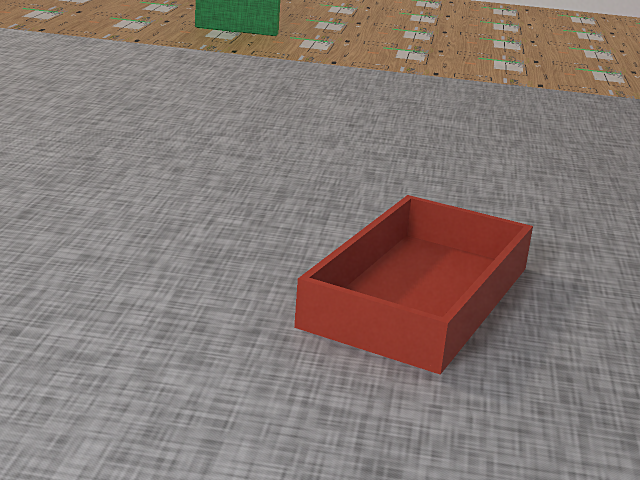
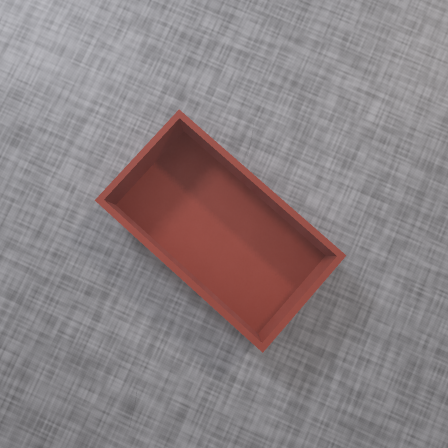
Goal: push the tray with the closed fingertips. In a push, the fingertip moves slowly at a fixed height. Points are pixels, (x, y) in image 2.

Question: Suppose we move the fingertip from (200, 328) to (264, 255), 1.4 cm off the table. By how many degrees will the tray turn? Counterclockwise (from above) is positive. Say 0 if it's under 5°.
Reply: 29
